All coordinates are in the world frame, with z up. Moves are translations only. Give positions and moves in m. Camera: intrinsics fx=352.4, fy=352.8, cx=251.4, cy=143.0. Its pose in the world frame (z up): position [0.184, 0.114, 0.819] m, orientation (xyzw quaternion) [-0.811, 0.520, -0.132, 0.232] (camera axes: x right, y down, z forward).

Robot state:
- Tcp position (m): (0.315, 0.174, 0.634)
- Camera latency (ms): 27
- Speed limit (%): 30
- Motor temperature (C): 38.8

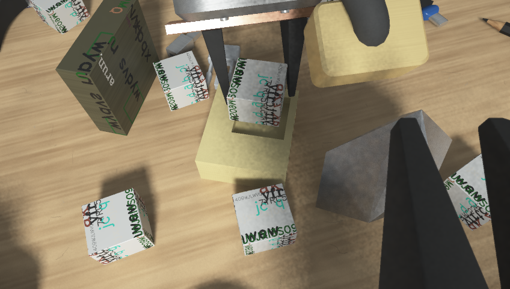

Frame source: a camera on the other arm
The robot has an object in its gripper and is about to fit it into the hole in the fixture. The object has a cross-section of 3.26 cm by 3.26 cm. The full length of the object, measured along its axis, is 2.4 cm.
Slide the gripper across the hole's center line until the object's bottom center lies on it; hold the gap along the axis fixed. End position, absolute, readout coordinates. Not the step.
(0.315, 0.171, 0.634)
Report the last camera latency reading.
27 ms
